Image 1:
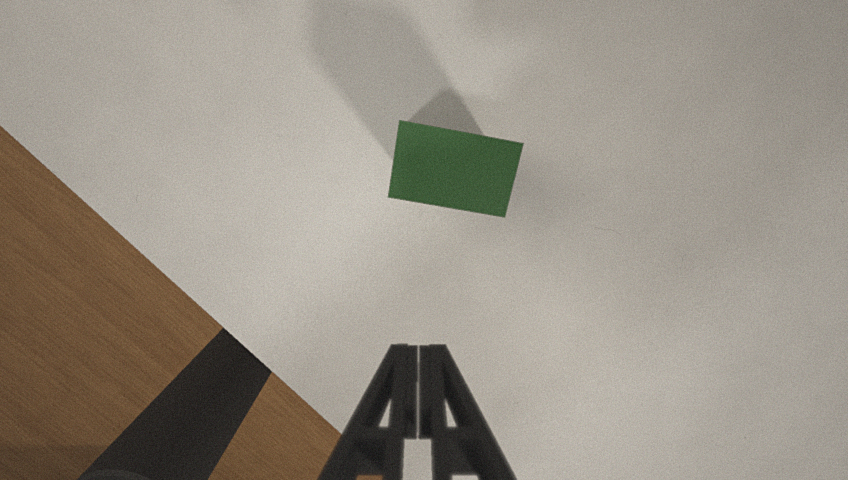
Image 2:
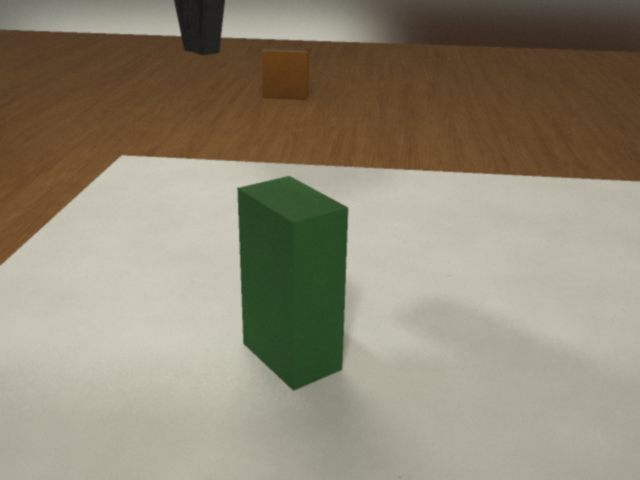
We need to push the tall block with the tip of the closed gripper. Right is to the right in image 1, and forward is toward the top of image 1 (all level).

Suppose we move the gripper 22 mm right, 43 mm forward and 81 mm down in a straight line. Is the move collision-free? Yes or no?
No
